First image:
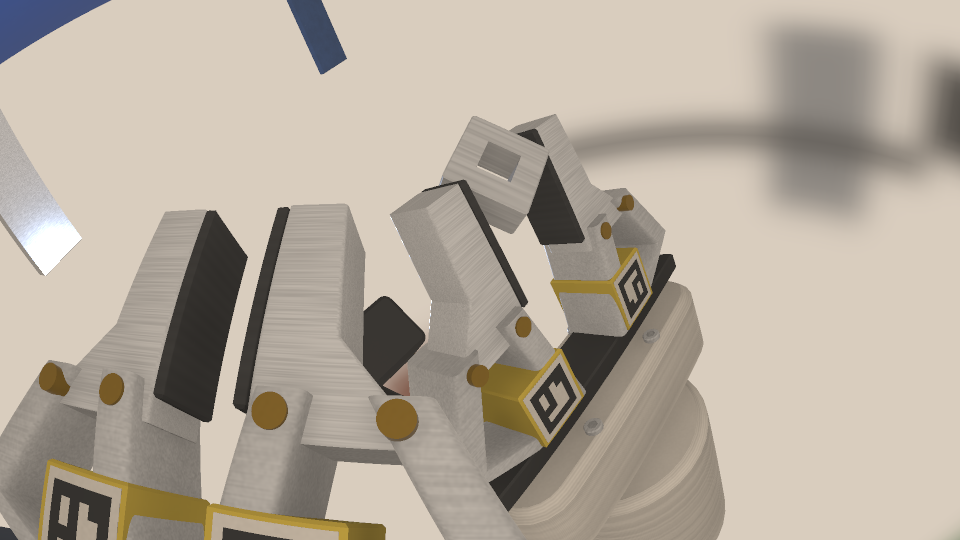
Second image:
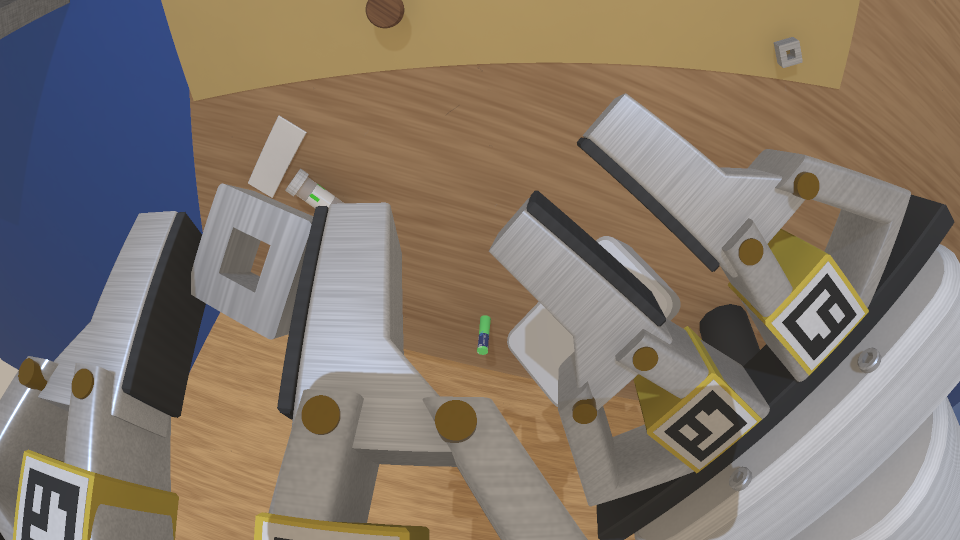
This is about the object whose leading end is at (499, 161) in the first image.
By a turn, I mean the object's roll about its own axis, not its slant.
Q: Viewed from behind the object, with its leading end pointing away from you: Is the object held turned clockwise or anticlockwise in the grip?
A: Clockwise
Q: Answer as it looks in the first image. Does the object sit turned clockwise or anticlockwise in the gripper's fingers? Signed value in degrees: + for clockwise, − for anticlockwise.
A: -22
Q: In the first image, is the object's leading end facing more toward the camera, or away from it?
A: Toward
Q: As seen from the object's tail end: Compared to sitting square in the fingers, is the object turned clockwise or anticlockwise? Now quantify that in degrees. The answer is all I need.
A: Clockwise, 22°
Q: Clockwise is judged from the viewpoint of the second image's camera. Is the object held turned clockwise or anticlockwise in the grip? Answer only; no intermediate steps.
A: Clockwise
